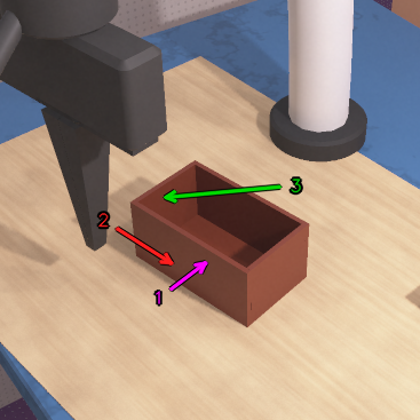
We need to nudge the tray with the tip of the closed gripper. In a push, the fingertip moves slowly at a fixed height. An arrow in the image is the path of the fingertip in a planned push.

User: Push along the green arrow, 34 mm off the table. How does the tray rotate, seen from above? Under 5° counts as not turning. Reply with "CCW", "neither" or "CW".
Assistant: CCW
